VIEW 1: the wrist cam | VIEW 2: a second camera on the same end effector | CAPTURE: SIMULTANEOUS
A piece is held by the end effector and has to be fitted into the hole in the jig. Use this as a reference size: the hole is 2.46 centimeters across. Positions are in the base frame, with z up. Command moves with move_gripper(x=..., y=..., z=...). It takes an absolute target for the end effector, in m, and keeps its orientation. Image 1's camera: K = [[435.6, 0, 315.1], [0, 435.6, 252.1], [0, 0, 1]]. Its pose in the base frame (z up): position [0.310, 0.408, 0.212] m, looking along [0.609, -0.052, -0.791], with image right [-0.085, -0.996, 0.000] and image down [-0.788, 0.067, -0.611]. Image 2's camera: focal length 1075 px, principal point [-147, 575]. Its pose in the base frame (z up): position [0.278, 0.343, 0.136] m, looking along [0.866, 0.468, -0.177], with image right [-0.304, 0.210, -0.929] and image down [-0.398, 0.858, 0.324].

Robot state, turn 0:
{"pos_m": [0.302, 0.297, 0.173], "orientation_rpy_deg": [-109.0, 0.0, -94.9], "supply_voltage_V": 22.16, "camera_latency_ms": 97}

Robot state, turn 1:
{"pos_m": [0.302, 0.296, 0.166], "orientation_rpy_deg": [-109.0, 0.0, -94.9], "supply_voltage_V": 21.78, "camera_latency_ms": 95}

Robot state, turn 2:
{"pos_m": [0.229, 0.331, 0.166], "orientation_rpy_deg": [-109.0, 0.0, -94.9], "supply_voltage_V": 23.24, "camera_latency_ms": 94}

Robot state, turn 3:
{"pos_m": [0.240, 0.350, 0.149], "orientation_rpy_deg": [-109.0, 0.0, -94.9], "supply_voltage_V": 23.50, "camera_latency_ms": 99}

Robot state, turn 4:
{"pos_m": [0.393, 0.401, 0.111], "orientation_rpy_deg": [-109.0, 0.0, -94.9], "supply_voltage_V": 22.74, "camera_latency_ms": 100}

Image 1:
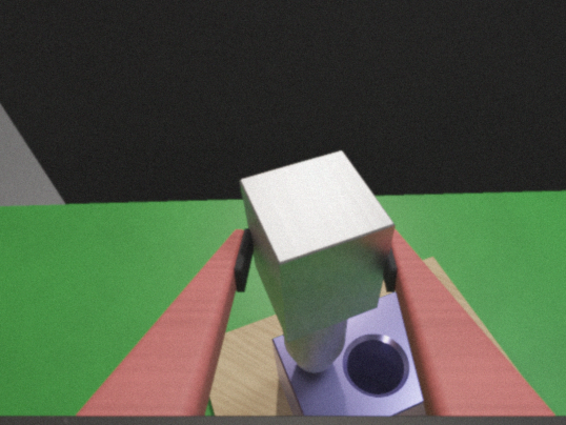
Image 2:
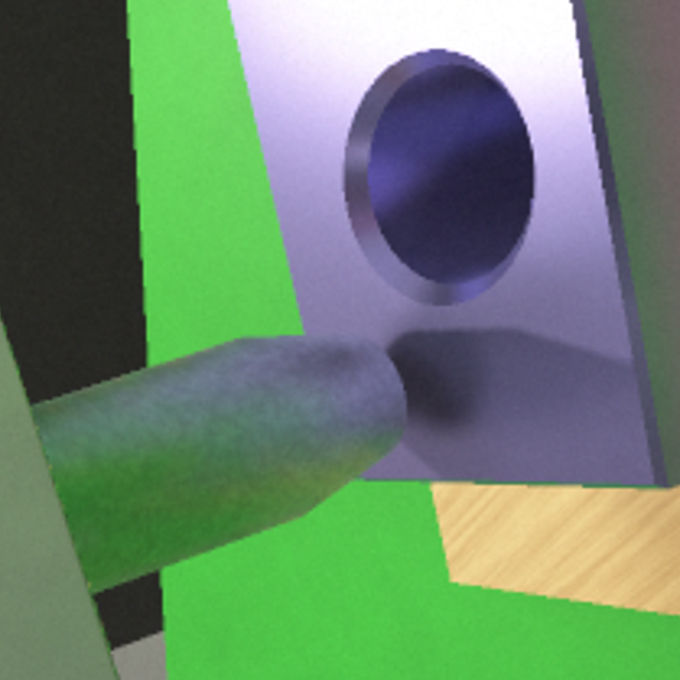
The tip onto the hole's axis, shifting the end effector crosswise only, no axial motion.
move_gripper(x=0.389, y=0.375, z=0.111)
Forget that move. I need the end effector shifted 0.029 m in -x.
move_gripper(x=0.364, y=0.401, z=0.111)
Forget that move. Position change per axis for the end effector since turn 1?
[0.091, 0.105, -0.055]
